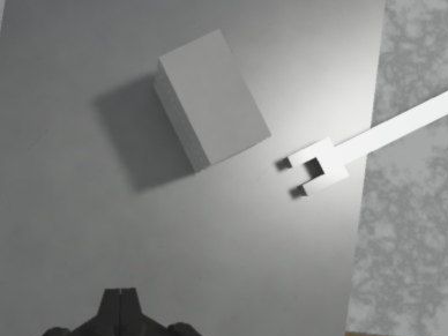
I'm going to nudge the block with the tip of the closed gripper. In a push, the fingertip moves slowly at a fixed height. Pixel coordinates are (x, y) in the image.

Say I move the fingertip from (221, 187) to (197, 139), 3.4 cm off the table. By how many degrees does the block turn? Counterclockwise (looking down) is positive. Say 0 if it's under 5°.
-18

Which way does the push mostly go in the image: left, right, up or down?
up
